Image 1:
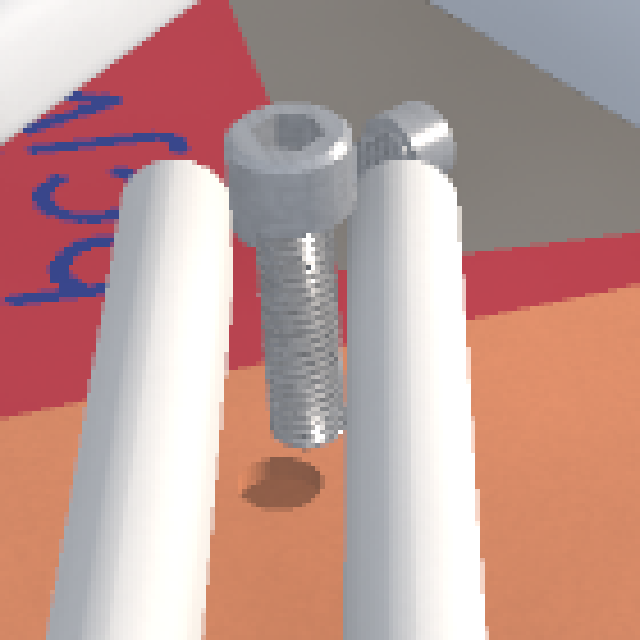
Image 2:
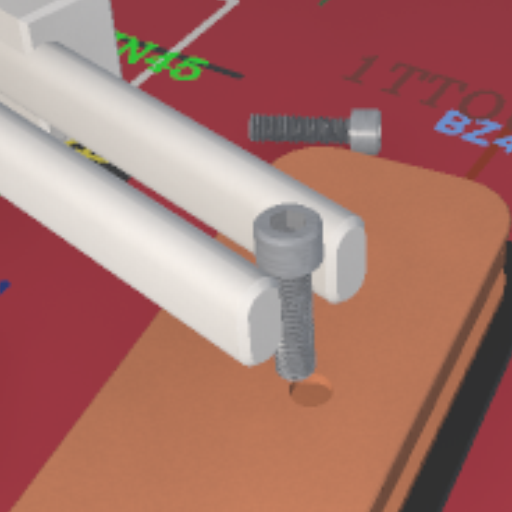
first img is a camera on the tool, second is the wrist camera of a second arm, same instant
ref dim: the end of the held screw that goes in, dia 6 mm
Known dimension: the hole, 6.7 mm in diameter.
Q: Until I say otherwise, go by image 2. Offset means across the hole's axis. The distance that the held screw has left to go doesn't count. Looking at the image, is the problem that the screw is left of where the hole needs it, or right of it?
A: It's left of it.
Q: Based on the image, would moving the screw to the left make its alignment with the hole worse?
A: Yes
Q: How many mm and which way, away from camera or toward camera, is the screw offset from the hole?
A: 1.0 mm toward the camera.
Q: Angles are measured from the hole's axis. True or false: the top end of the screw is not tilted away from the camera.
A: False
